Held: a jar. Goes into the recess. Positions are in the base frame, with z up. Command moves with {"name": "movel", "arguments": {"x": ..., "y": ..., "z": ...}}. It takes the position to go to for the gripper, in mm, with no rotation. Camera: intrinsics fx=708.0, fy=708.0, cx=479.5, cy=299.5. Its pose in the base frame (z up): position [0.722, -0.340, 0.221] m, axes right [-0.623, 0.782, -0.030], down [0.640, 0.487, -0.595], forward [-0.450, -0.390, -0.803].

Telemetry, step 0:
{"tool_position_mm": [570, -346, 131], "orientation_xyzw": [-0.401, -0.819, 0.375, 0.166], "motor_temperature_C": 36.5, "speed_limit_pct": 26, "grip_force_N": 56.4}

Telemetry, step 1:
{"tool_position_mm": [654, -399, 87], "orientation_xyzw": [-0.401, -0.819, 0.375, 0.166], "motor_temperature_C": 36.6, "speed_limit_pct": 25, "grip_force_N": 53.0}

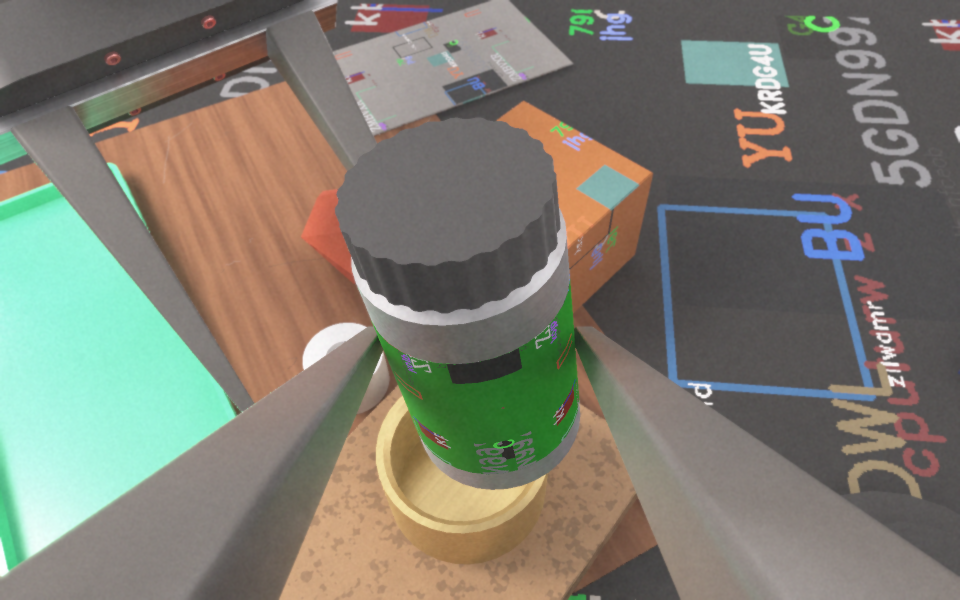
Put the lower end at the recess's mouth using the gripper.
{"name": "movel", "arguments": {"x": 651, "y": -417, "z": 42}}
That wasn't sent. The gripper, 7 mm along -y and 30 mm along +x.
{"name": "movel", "arguments": {"x": 684, "y": -406, "z": 87}}
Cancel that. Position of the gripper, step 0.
[570, -346, 131]
